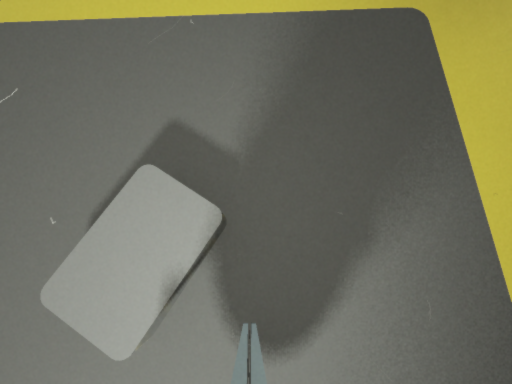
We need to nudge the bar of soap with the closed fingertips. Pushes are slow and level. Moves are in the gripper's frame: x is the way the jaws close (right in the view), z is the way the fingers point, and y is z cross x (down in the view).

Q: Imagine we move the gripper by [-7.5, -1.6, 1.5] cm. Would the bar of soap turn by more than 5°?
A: Yes.
